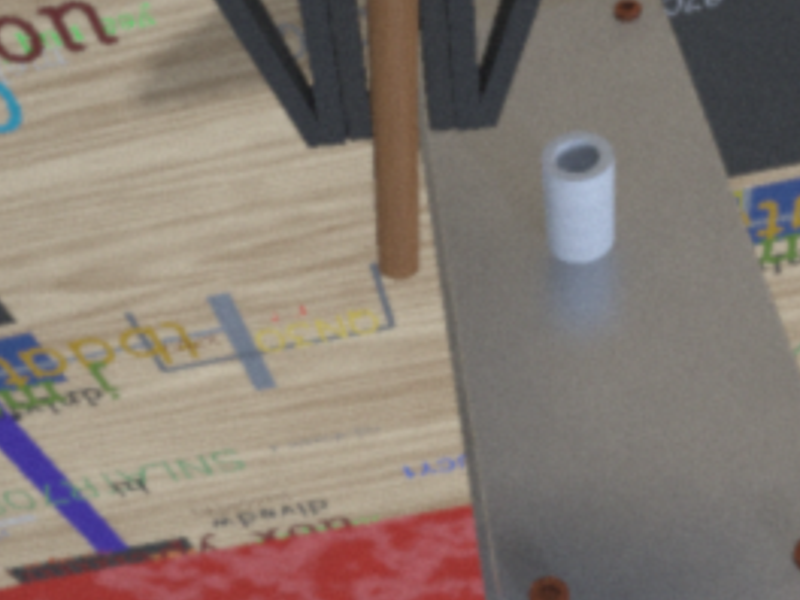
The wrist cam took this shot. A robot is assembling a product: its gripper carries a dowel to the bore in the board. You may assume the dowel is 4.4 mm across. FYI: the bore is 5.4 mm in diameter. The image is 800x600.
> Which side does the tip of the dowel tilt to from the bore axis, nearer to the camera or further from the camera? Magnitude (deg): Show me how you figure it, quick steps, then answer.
Tip at [398, 266]
20 mm back along its center line: [393, 87]
If it were straight, that would be at [361, 111]
The difference has a component of 24.3 px further from the camera
At about 7.38 px/mm, that's 24.3 / 7.38 = 3.3 mm
Its rear end leans asin(3.3 / 20) = 9° that way, so its tip points nearer to the camera
Answer: nearer, 9°
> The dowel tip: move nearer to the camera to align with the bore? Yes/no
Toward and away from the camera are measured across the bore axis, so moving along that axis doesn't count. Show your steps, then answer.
Tip at [398, 266], bore at [577, 156]
Gap along the axis ≈ 10.1 mm
Pushed straight in, it lands at [413, 328]
Its miss has a component of 147.1 px nearer to the camera
Scale that way ≈ 6.29 px/mm
Offset = 147.1 / 6.29 = 23.4 mm
Answer: no
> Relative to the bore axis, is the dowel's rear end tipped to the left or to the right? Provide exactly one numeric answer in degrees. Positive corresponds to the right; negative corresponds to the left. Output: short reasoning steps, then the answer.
Tip at [398, 266]
20 mm back along its center line: [393, 87]
If it were straight, that would be at [361, 111]
The difference has a component of 32.9 px to the right
At about 11.23 px/mm, that's 32.9 / 11.23 = 2.9 mm
Its rear end leans asin(2.9 / 20) = 8° that way, so its tip points to the left
Answer: 8
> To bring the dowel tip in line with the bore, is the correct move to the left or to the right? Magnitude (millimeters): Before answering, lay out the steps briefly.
Tip at [398, 266], bore at [577, 156]
Gap along the axis ≈ 10.1 mm
Pushed straight in, it lands at [413, 328]
Its miss has a component of 182.9 px to the left
Scale that way ≈ 8.63 px/mm
Offset = 182.9 / 8.63 = 21.2 mm
Answer: right, 21.2 mm
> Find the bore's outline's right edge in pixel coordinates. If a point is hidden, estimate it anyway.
[599, 153]
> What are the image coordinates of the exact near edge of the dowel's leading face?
[399, 279]
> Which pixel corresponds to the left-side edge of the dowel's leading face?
[377, 266]
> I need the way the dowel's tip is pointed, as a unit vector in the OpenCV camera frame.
[0.00, 0.68, 0.73]
